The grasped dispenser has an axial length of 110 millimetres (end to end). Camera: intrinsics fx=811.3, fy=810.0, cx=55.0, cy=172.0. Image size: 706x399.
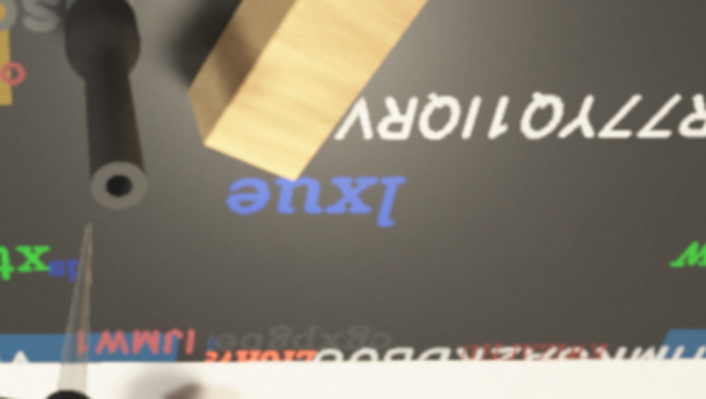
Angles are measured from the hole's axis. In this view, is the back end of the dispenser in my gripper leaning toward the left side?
Yes
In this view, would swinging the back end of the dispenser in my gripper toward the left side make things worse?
Yes
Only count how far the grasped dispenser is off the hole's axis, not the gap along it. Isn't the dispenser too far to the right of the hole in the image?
No
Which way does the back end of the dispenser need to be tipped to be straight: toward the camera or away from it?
The back end needs to be tipped away from the camera.
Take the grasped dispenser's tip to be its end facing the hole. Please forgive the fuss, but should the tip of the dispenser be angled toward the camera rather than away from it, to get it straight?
Yes
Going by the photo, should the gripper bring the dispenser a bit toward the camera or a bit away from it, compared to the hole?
A bit toward the camera, 8.2 mm.
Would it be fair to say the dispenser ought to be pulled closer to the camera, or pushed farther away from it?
pulled
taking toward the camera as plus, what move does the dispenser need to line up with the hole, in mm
+8.2 mm
